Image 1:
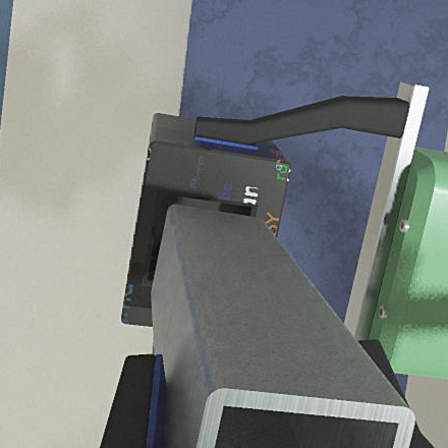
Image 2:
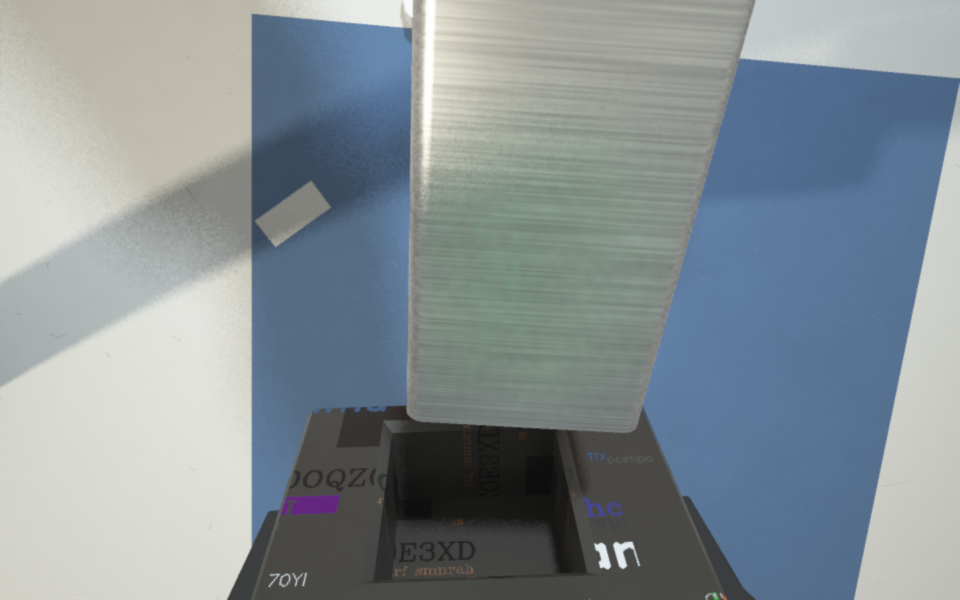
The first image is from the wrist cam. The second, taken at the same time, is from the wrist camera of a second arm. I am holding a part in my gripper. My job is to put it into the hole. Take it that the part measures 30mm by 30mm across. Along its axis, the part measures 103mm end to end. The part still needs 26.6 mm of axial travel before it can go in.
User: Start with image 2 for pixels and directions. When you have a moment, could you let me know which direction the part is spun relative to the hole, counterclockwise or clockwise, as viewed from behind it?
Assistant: Clockwise

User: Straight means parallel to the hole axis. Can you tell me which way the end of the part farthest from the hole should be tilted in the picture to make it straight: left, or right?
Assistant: Left

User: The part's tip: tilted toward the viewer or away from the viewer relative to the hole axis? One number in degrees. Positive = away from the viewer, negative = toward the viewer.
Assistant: 2

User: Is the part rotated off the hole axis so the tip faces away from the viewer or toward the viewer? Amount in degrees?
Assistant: away, 2°

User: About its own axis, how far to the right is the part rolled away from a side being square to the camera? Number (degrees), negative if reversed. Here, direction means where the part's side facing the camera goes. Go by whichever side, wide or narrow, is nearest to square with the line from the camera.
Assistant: 8

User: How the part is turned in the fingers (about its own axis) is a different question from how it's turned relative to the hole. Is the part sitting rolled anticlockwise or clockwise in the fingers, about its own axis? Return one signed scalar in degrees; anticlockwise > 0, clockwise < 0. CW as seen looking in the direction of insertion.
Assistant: -15
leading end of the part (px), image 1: x=208, y=258
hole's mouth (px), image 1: x=199, y=245
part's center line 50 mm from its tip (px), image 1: x=233, y=330
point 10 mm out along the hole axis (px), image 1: x=201, y=256
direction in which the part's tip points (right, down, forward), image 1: [-0.18, -0.12, 0.98]
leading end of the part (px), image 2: x=516, y=356
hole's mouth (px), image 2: x=476, y=486
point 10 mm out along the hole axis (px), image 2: x=475, y=441
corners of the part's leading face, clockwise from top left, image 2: x=422, y=297, x=598, y=308, x=640, y=433, x=404, y=420
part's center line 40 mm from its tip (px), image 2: x=553, y=73
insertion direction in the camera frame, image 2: [0.02, 0.88, 0.48]
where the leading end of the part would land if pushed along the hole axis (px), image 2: x=513, y=485
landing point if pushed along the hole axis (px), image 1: x=203, y=228
